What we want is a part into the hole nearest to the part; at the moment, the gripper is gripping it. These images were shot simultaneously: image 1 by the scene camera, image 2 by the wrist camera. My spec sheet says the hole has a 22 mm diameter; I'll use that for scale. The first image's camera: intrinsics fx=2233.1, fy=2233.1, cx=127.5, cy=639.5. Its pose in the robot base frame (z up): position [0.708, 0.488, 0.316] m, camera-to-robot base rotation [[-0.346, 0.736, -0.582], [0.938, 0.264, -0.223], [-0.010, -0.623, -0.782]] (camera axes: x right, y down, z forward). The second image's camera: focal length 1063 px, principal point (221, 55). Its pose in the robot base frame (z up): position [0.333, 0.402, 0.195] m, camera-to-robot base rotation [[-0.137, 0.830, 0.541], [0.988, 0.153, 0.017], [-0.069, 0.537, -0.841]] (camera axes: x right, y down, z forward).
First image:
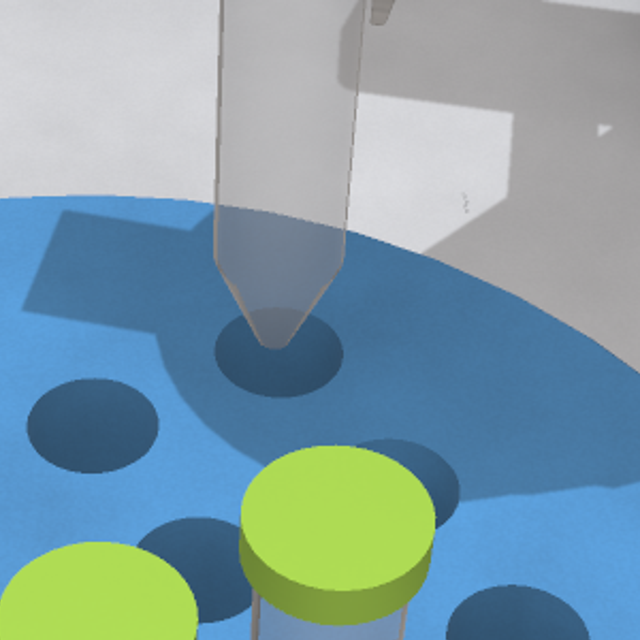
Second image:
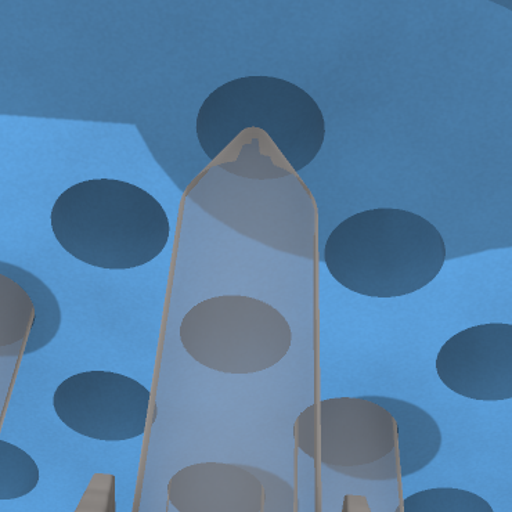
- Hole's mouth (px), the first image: (278, 351)
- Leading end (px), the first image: (273, 338)
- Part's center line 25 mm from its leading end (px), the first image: (280, 225)
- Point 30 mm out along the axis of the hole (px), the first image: (286, 216)
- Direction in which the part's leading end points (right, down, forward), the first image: [0.01, 0.62, 0.78]
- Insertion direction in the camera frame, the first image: [0.01, 0.62, 0.78]
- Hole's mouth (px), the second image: (260, 129)
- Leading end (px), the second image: (253, 139)
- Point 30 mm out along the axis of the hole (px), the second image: (252, 250)
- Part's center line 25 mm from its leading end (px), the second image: (246, 241)
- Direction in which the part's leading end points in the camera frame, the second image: [0.07, -0.54, 0.84]
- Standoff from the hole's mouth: 3.0 mm
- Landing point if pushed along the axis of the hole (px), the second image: (254, 129)
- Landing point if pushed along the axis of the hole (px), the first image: (273, 351)
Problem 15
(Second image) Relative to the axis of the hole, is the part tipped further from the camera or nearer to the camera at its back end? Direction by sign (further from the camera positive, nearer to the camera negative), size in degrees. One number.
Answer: 0
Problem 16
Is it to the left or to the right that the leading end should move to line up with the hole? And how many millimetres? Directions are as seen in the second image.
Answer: 1.0 mm right
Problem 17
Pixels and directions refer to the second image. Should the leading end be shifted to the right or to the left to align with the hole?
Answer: Right
